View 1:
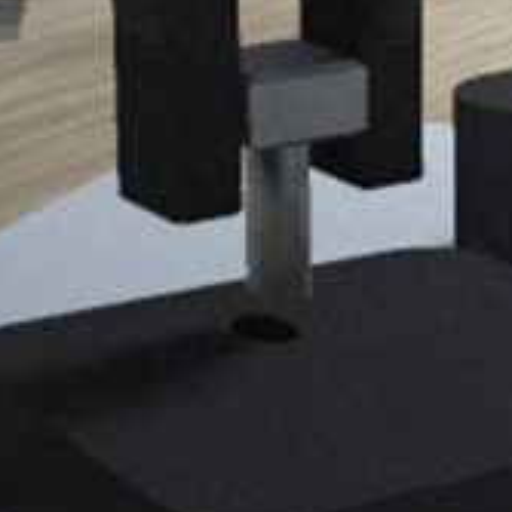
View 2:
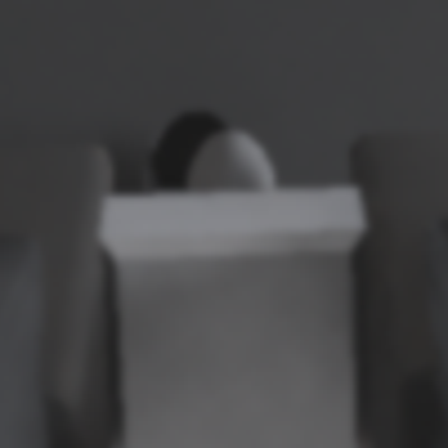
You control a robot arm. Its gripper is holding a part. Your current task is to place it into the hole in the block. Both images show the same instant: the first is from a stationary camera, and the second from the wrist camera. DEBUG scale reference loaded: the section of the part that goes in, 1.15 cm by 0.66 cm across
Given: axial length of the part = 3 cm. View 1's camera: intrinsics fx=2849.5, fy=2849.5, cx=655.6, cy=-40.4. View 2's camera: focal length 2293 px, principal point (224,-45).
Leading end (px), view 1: (279,287)
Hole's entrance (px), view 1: (262,328)
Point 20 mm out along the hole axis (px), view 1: (259,172)
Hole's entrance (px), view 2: (196,189)
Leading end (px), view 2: (231,205)
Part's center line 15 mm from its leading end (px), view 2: (234,278)
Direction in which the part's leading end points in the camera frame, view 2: [-0.01, -0.22, 0.98]
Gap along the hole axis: 4.7 mm
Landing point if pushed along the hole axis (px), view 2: (230,185)
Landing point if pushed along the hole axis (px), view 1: (279,323)
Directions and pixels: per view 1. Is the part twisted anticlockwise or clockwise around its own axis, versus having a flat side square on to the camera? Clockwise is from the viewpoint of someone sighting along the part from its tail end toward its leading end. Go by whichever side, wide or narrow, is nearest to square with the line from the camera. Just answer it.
Anticlockwise
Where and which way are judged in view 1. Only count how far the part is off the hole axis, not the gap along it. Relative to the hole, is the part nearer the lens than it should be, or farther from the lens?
Farther
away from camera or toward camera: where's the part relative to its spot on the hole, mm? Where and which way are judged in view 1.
away from camera, 1.5 mm
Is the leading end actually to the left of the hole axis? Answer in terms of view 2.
No
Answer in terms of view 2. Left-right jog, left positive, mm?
2.6 mm
